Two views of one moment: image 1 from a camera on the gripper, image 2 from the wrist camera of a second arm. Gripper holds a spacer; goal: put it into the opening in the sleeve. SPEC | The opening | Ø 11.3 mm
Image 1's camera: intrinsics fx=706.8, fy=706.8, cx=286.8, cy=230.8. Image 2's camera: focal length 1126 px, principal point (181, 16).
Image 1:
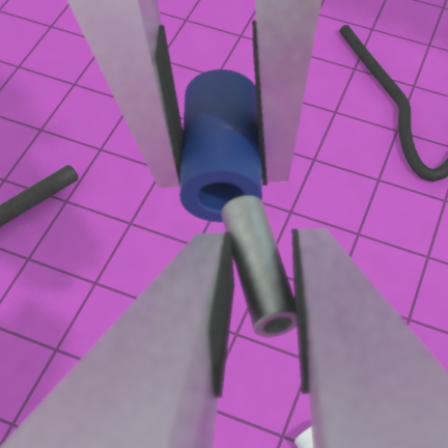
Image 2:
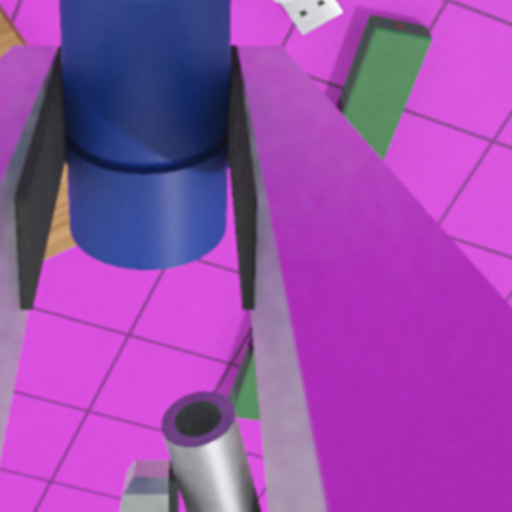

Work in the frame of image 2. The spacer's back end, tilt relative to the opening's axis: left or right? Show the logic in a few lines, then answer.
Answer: Tip at (197, 418)
10 mm back along its center line: (215, 479)
If it were straight, that would be at (197, 480)
The difference has a component of 17.7 px right
At about 8.04 px/mm, that's 17.7 / 8.04 = 2.2 mm
Its back end leans asin(2.2 / 10) = 13° that way, so its tip points left
=> Right

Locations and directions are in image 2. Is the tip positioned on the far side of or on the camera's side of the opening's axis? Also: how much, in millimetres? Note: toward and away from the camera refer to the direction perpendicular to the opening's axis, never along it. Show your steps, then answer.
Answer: Image 2: tip at (197, 418), opening at (148, 222)
Image 1: tip at (242, 210), opening at (221, 197)
Let g be the gap along the axis, d the offset away from image 2's camera, and s the offset to the right in image 2
s ≈ 6.0 mm
In image 2 it looks 23.4 mm out along the axis: 0.82 g - 0.57 d + 0.01 s = 23.4
In image 1 it looks 2.6 mm out along the axis: 0.78 g + 0.62 d - 0.06 s = 2.6
Solving: g = 17.0 mm, d = -16.6 mm
=> 16.6 mm to the camera's side

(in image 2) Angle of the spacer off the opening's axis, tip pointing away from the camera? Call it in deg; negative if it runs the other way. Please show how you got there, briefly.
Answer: Tip at (197, 418)
10 mm back along its center line: (215, 479)
If it were straight, that would be at (197, 480)
The difference has a component of 0.8 px towards the camera
At about 6.31 px/mm, that's 0.8 / 6.31 = 0.1 mm
Its back end leans asin(0.1 / 10) = 1° that way, so its tip points away from the camera
=> 1
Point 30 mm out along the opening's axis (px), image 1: (220, 304)
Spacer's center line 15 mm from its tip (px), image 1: (260, 267)
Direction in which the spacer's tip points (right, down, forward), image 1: [-0.27, -0.77, 0.57]
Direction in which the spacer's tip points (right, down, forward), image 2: [-0.22, -0.89, -0.39]
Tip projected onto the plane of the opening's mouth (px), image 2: (198, 305)
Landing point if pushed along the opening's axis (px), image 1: (241, 150)

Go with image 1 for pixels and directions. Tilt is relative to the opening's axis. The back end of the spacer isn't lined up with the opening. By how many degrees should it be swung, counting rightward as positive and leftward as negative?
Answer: -13°

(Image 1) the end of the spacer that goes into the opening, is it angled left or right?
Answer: left
